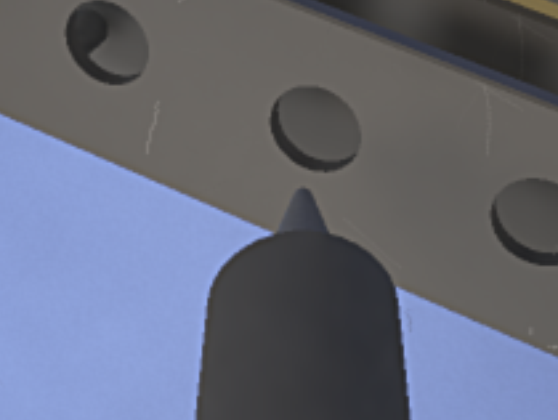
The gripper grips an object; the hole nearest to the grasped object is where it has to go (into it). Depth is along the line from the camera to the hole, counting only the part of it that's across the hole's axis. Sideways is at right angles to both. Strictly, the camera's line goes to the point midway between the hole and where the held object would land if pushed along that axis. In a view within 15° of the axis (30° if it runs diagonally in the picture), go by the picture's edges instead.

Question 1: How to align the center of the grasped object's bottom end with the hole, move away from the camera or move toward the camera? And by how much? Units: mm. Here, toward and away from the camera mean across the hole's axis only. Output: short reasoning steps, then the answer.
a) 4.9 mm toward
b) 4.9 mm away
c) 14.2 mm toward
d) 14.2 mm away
Tip at [302, 196], hole at [315, 129]
Gap along the axis ≈ 16.7 mm
Pushed straight in, it lands at [358, 112]
Its miss has a component of 38.6 px toward the camera
Scale that way ≈ 7.94 px/mm
Offset = 38.6 / 7.94 = 4.9 mm
Answer: b
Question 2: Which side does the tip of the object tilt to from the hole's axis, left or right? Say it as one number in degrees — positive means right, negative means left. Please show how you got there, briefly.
Tip at [302, 196]
20 mm back along its center line: [302, 334]
If it were straight, that would be at [216, 324]
The difference has a component of 76.6 px right
At about 12.63 px/mm, that's 76.6 / 12.63 = 6.1 mm
Its tail end leans asin(6.1 / 20) = 18° that way, so its tip points left
Answer: -18
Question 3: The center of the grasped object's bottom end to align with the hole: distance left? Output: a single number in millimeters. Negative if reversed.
+2.7
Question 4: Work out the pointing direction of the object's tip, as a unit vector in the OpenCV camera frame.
[0.00, -0.38, 0.93]
